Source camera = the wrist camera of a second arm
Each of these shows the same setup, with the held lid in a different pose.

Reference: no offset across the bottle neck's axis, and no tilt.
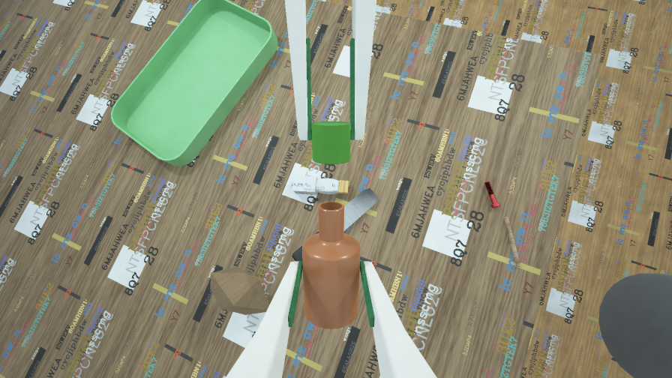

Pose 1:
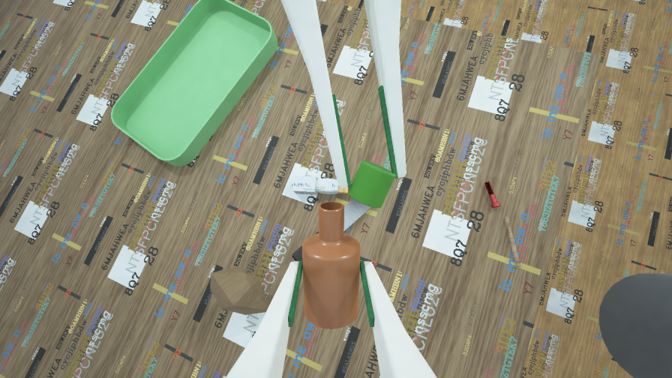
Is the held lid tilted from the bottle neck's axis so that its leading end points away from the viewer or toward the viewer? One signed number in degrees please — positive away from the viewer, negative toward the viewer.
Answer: -3

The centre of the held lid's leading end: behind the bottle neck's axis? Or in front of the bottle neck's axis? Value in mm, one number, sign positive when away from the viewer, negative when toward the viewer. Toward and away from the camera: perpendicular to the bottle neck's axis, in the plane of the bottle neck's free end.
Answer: 1

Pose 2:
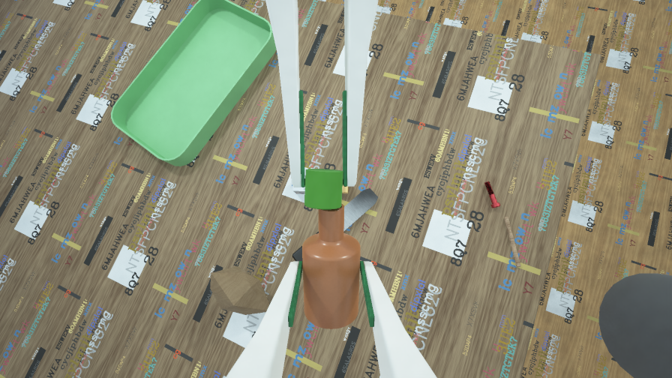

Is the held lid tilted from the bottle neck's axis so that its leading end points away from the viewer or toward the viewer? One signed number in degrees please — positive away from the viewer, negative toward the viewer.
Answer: -10

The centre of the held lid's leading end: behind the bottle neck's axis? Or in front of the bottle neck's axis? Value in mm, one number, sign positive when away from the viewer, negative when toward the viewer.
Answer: -4

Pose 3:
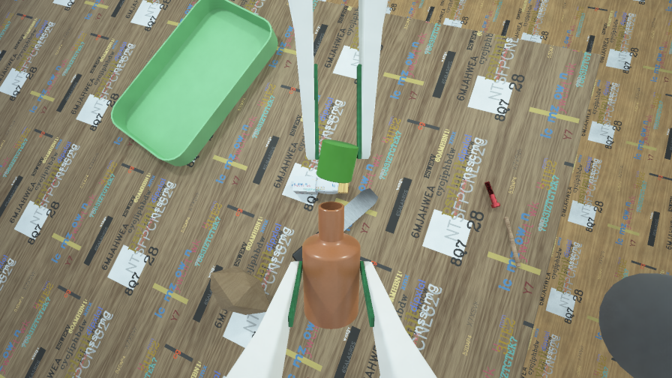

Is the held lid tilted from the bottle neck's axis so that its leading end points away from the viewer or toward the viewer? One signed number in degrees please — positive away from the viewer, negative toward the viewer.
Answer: -2

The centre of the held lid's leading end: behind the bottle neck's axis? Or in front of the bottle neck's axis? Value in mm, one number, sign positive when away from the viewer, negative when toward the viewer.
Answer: 4

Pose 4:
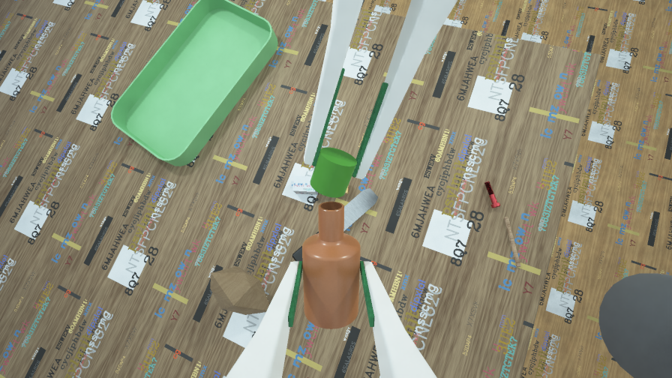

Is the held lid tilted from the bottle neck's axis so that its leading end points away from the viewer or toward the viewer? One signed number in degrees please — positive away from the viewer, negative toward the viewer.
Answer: 11

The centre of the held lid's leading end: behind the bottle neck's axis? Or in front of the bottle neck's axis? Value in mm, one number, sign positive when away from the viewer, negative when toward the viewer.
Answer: 0

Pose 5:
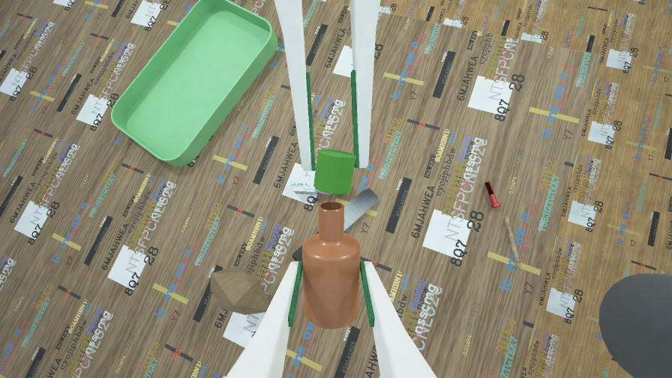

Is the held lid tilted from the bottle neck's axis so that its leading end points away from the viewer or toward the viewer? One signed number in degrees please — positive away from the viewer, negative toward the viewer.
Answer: -1

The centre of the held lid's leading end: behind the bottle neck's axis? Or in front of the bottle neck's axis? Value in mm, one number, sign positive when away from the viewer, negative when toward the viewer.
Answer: -2

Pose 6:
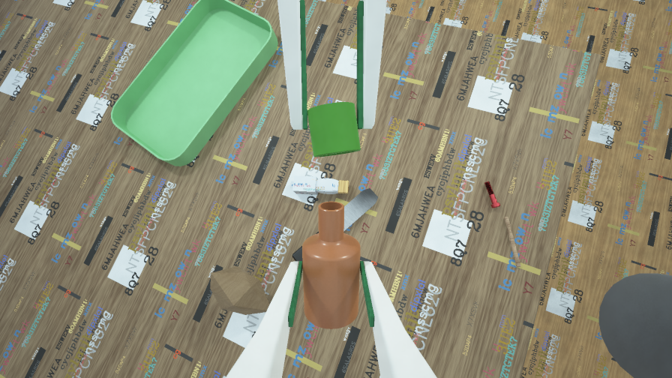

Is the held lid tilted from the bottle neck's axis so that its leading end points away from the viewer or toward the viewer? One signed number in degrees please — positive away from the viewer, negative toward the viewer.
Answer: -14

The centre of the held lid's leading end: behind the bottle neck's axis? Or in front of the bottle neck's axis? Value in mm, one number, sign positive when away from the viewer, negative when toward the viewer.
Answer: -24

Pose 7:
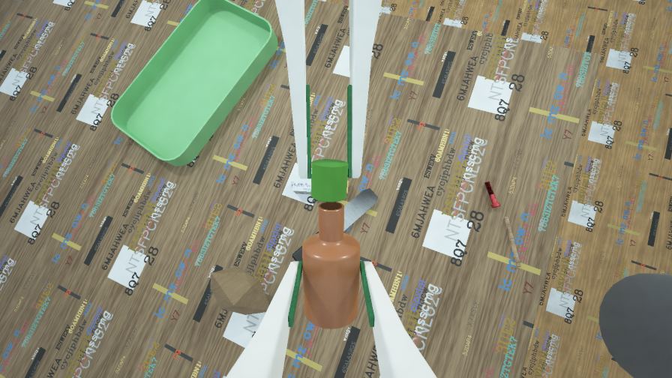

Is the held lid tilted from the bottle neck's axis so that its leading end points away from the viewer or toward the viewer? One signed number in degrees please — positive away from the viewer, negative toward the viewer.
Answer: -1

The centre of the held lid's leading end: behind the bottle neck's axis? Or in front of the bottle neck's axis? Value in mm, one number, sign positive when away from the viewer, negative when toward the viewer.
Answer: 3
